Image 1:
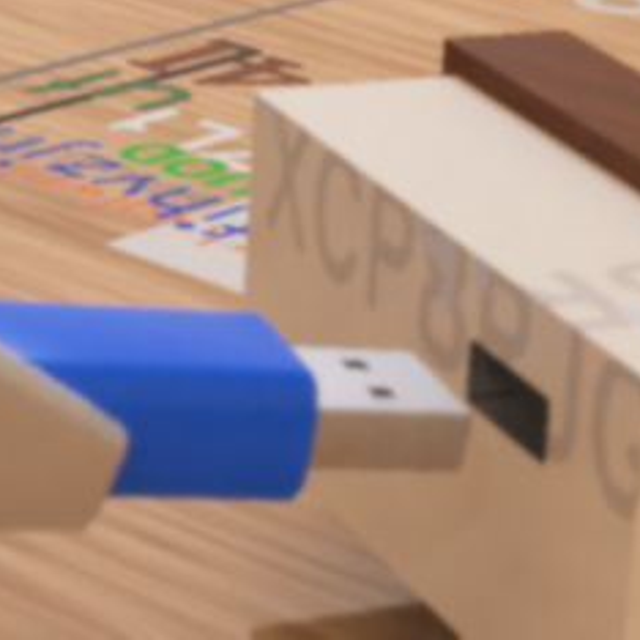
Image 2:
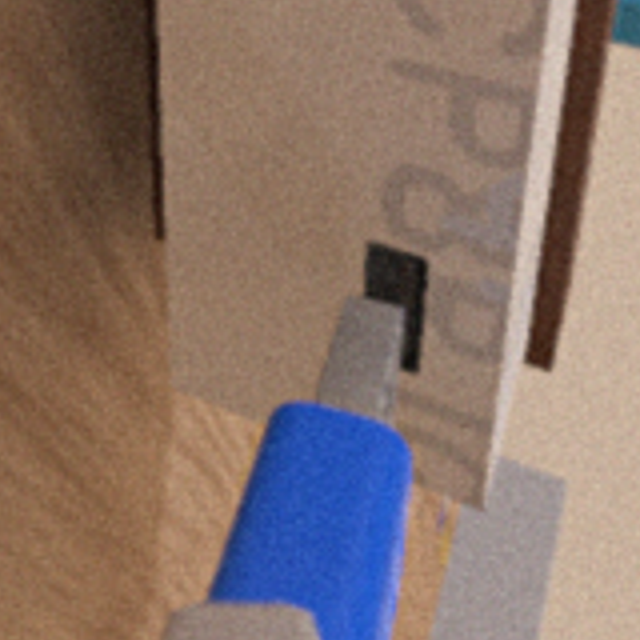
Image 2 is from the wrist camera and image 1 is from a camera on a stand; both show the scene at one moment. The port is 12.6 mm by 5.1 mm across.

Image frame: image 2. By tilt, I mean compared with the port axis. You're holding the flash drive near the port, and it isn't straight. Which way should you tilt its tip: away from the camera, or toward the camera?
toward
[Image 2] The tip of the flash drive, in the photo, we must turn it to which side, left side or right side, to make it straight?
right
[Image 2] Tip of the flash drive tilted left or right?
Left
